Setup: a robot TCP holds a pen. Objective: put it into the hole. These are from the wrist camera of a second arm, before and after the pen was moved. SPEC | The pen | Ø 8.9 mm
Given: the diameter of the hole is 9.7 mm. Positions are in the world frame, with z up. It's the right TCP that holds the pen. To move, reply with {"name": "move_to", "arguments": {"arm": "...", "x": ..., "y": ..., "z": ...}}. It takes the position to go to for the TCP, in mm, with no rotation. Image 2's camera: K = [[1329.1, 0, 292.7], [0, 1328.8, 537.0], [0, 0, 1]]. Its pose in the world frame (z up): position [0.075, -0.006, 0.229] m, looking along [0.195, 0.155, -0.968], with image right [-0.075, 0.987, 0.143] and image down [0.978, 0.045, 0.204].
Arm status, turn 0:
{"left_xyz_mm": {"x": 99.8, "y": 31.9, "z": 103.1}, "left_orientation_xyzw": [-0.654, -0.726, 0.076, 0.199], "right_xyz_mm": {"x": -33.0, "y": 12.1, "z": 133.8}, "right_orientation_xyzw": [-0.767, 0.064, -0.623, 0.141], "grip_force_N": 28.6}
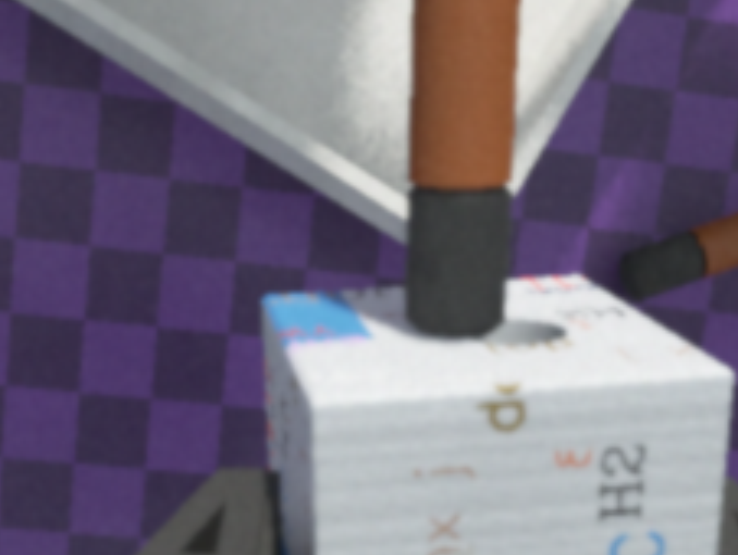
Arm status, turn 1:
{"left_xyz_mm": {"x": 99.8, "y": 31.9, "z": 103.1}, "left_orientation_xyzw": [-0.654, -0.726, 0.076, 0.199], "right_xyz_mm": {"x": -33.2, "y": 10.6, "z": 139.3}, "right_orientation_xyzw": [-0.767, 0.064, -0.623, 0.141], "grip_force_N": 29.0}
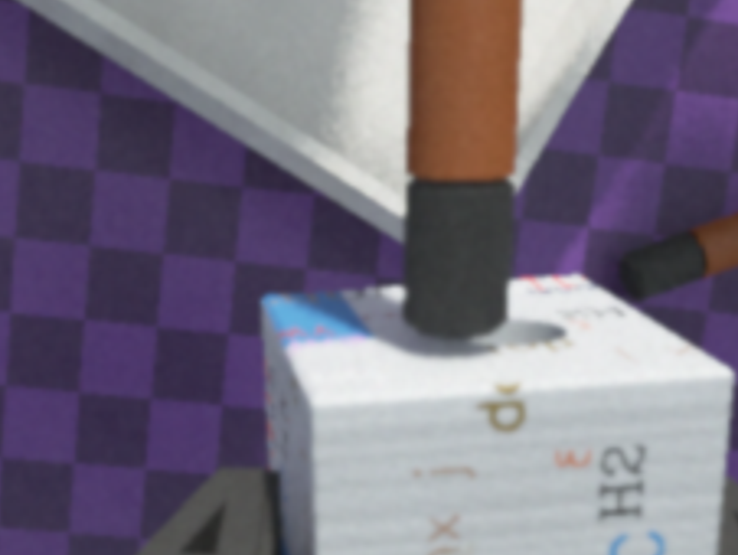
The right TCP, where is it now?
{"x": -33.2, "y": 10.6, "z": 139.3}

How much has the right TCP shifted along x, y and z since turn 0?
{"x": -0.2, "y": -1.5, "z": 5.5}

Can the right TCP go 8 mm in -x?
{"name": "move_to", "arguments": {"arm": "right", "x": -41.2, "y": 10.6, "z": 139.3}}

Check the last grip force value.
29.0 N
